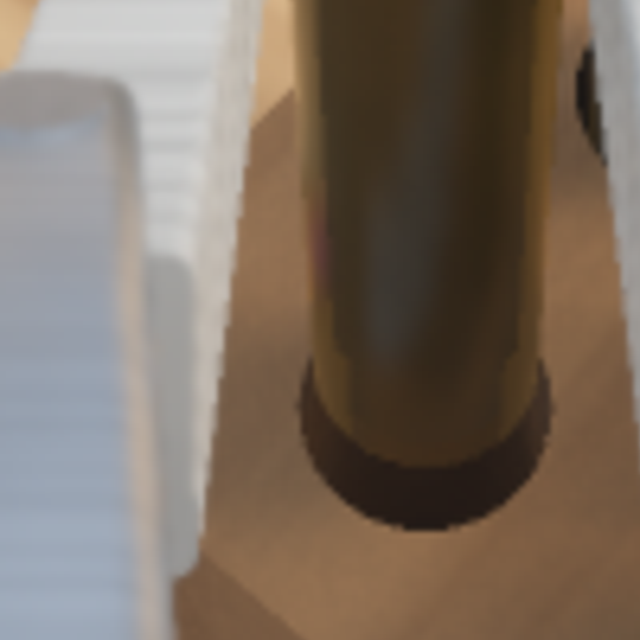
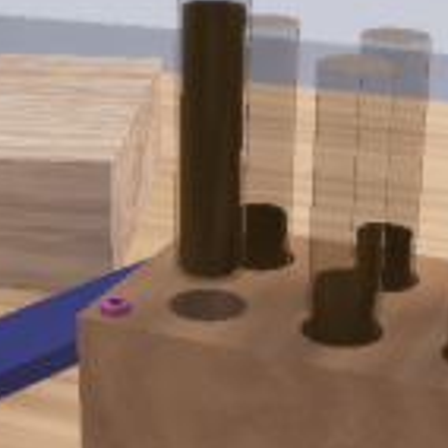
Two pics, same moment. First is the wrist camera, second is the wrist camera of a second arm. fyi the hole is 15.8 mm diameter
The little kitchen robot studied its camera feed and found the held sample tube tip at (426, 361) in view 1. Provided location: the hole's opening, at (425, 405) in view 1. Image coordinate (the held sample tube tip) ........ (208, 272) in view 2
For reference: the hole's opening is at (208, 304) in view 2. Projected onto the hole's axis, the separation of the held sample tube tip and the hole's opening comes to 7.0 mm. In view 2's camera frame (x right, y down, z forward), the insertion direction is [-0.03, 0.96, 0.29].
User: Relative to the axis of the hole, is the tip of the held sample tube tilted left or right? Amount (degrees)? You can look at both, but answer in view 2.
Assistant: 0 deg
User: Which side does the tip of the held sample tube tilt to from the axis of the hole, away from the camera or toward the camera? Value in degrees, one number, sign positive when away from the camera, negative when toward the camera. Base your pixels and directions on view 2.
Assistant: 0
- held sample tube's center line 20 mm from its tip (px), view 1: (426, 223)
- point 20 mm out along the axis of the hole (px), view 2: (209, 208)
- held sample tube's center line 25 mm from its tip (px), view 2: (211, 148)
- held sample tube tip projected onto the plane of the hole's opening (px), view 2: (208, 304)
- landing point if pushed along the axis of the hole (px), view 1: (426, 405)
